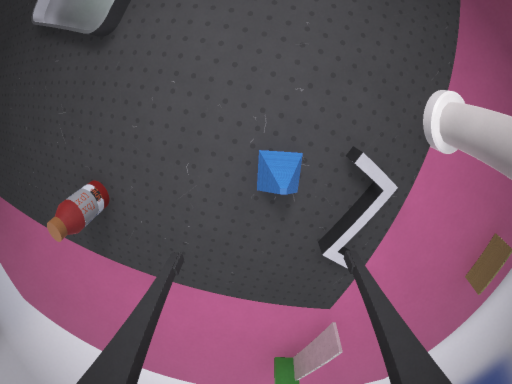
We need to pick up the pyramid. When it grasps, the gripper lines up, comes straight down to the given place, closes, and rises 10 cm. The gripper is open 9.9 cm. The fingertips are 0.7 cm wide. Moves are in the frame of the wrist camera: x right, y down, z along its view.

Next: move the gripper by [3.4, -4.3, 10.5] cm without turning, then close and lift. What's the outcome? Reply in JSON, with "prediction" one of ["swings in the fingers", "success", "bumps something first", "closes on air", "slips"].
{"prediction": "success"}

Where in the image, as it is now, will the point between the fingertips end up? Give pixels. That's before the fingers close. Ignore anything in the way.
[291, 188]
